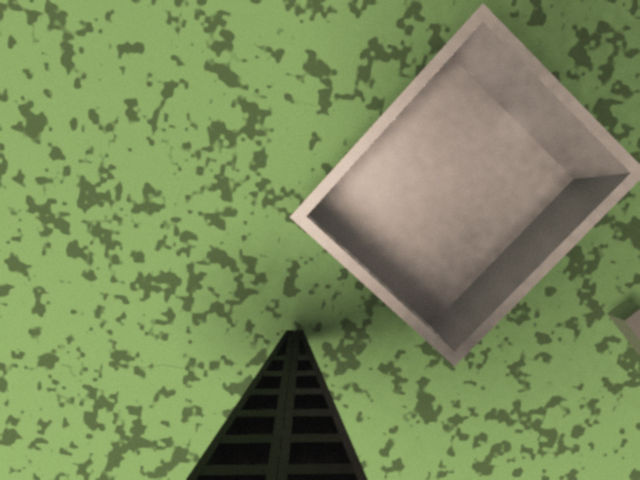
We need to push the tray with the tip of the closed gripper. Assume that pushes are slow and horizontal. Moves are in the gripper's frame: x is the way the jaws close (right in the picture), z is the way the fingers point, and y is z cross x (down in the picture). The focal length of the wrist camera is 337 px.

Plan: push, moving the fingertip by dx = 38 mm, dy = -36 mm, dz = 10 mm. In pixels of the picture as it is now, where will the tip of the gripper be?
(383, 254)

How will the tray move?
It slides along with almost no turn.
